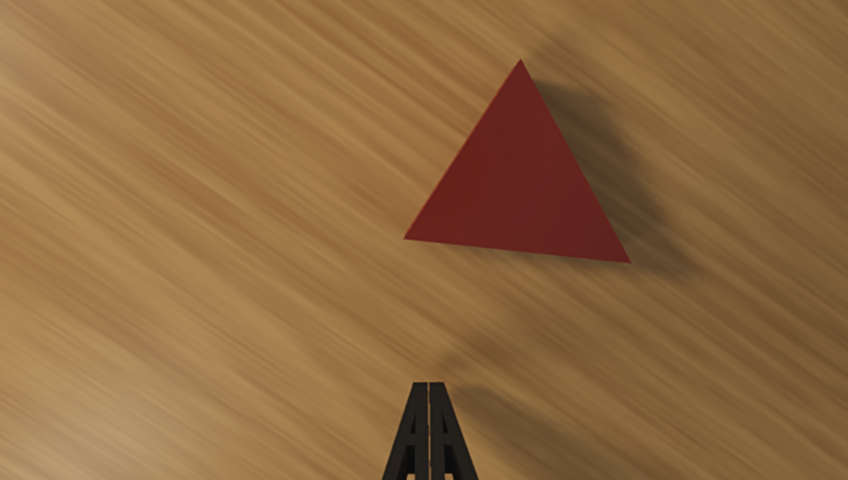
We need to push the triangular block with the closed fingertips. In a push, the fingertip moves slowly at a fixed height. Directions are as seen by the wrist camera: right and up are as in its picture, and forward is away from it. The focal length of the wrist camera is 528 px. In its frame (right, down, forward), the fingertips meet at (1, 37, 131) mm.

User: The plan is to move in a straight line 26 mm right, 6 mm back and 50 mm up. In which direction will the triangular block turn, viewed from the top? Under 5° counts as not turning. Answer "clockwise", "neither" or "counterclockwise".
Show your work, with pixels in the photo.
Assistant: The push goes from (428, 388) to (539, 185).
In the photo, it goes mostly up.
The center of mass is at (512, 188).
The push's line passes right of the center of mass.
Pushing up, right of the center of mass, turns it counterclockwise.
Answer: counterclockwise

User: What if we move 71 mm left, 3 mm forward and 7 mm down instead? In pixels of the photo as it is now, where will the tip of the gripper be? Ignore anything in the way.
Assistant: (148, 412)
